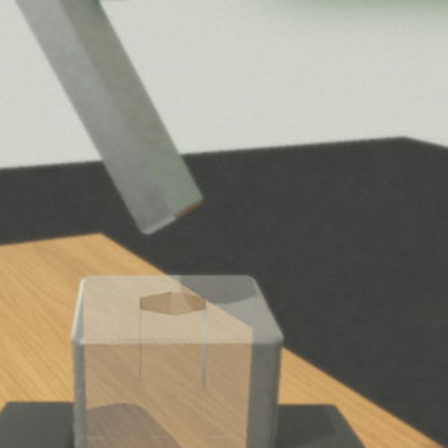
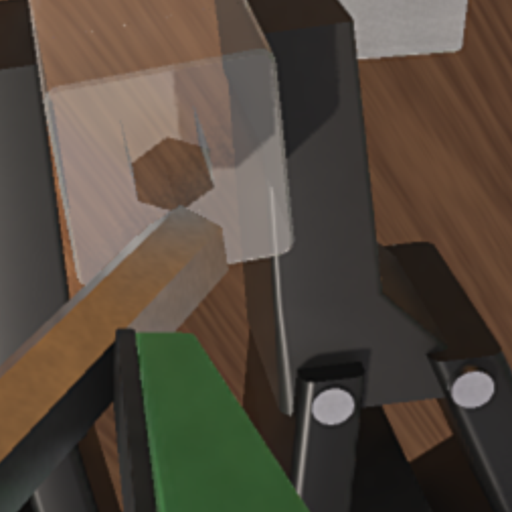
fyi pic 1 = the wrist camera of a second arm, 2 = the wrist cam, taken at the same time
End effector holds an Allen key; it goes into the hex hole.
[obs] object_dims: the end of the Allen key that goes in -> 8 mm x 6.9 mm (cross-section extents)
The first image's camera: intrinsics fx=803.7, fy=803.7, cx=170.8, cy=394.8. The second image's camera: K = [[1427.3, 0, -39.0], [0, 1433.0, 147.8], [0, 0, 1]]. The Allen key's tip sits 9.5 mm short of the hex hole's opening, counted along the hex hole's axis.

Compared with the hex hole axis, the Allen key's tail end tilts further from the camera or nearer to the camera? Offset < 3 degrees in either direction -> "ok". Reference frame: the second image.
nearer

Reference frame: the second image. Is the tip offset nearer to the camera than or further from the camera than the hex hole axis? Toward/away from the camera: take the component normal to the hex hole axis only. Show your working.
The second image: tip at (189, 245), hex hole at (173, 175)
The first image: tip at (173, 219), hex hole at (172, 303)
Let g be the gap along the axis, d the offset away from the second image's camera, and s the offset to the right in the second image
s ≈ -0.3 mm
In the second image it looks 6.3 mm out along the axis: 0.52 g + 0.86 d = 6.3
In the first image it looks 8.5 mm out along the axis: 0.95 g - 0.31 d + 0.05 s = 8.5
Solving: g = 9.5 mm, d = 1.6 mm
Final answer: further

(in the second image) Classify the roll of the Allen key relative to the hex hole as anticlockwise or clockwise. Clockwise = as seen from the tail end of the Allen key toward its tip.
anticlockwise

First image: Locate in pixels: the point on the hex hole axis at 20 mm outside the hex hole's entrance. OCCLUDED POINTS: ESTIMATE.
(175, 109)

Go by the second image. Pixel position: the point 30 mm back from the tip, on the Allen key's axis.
(31, 410)

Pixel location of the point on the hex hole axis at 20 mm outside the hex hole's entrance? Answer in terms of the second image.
(209, 299)

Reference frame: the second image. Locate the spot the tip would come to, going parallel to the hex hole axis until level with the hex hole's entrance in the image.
(173, 190)

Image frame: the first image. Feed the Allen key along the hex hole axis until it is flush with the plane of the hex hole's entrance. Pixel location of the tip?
(172, 308)
